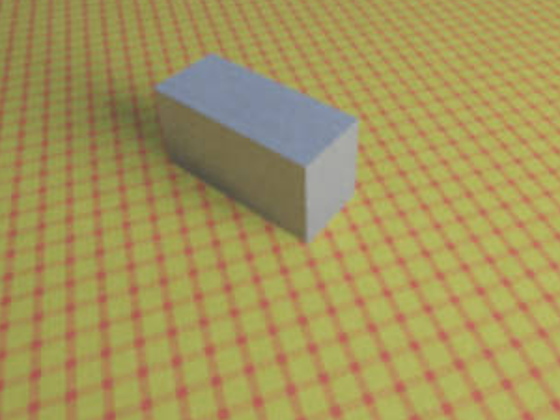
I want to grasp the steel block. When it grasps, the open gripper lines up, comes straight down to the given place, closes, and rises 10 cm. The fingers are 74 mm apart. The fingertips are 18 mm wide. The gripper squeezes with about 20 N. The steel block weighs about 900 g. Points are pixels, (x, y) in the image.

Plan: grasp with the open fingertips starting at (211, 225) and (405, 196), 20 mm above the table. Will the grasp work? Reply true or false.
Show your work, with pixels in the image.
Way in: clear.
The fingers overlap it by 22 mm from their tips.
They meet a corner or a slope.
That's too steep for friction to hold.
Answer: false
